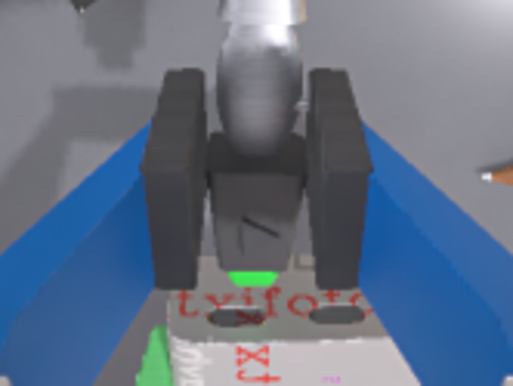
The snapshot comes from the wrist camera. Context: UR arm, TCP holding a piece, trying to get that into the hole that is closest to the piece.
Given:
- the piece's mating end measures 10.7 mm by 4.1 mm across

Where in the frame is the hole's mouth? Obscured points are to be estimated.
(237, 316)

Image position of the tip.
(252, 280)

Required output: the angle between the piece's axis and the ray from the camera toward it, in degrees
47.6

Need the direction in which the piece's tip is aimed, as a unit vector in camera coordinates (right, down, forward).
[-0.03, 0.90, 0.43]

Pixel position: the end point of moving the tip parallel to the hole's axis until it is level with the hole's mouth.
(252, 301)

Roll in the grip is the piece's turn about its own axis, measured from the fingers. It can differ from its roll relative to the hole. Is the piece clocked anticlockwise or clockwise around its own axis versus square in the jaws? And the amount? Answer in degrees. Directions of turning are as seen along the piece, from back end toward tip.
0.0°

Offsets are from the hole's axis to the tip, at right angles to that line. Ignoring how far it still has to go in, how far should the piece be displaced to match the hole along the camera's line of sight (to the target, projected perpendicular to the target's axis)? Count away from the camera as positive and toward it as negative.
-4.5 mm

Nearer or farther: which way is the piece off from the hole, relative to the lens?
Farther

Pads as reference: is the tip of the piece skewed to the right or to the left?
Left

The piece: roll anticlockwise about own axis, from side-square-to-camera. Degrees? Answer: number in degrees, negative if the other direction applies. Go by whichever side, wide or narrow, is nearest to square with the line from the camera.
+1.1
